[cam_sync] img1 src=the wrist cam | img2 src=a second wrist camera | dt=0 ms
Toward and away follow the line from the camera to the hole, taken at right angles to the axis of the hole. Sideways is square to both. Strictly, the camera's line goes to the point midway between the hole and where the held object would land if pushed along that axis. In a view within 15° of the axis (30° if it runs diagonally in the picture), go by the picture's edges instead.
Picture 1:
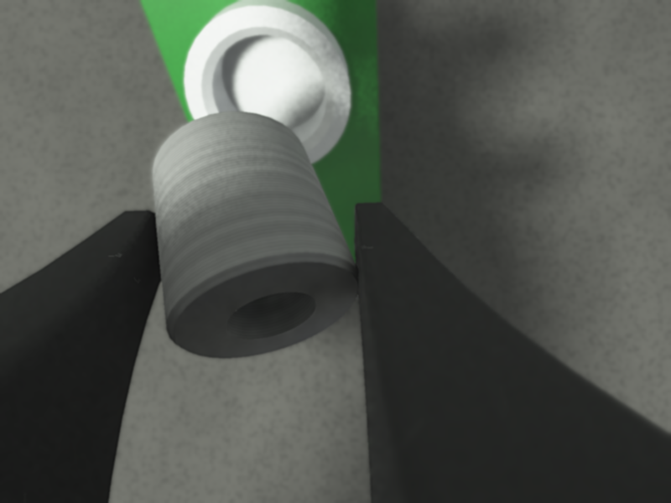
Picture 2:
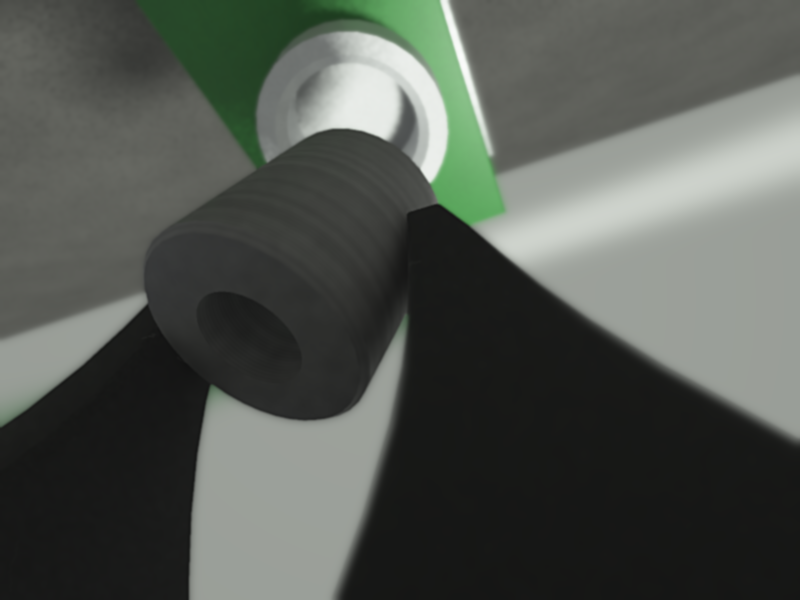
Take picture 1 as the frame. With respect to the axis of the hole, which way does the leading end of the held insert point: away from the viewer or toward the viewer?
toward
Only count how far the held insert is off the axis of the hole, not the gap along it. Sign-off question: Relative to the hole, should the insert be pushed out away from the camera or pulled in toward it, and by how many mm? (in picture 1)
In toward the camera, 2 mm
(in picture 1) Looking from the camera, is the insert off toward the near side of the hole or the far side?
Far side
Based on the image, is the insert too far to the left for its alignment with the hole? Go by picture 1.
Yes
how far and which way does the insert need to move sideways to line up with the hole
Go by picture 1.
2 mm right
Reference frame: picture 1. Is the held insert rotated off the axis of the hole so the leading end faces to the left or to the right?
left
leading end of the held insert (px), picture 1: (235, 178)
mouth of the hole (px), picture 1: (269, 101)
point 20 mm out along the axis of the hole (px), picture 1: (258, 143)
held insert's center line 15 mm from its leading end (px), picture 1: (253, 245)
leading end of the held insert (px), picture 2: (356, 218)
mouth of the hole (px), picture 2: (353, 138)
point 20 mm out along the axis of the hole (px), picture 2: (346, 190)
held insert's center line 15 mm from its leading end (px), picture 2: (307, 274)
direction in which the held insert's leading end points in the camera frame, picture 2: [0.33, -0.59, 0.74]
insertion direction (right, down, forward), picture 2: [-0.02, -0.69, 0.72]
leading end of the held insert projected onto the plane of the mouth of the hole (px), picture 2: (364, 130)
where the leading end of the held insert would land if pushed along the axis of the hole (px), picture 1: (258, 105)
